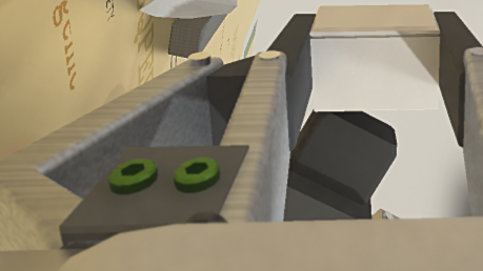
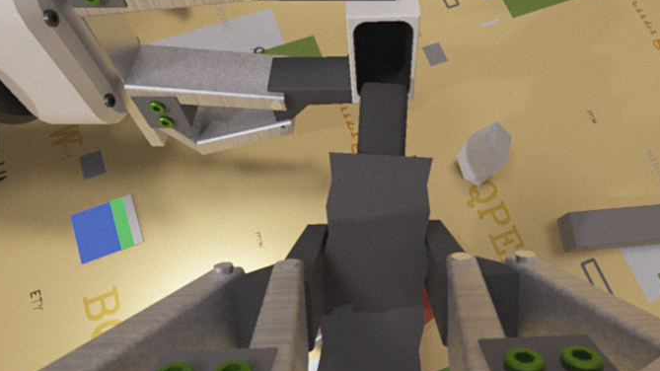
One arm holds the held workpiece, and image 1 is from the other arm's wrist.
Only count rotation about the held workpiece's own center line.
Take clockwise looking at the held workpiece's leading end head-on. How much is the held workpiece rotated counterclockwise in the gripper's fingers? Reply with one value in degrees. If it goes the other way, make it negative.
0
